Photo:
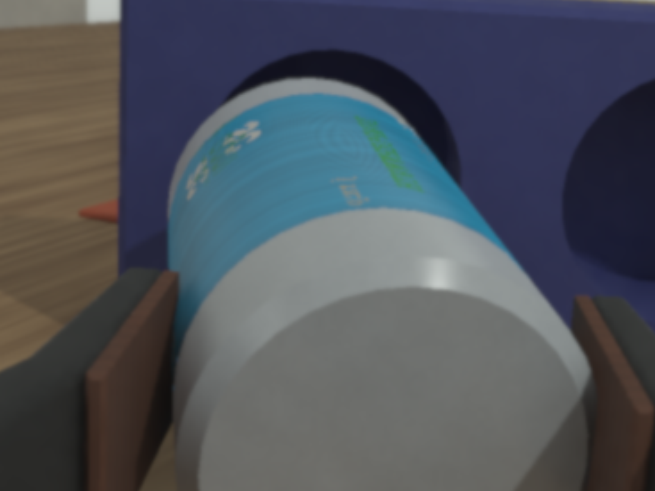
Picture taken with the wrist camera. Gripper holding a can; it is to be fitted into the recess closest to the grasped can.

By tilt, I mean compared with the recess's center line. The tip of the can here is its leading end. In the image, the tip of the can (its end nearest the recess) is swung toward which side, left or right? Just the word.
left
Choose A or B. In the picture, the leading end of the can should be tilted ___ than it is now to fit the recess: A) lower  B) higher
A
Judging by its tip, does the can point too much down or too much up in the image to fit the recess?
up
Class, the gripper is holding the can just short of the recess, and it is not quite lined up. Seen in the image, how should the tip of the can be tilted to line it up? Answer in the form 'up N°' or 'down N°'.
down 6°
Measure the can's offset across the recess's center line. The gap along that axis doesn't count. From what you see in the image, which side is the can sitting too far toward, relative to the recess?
The left
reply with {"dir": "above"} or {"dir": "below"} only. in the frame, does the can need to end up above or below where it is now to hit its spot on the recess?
{"dir": "above"}
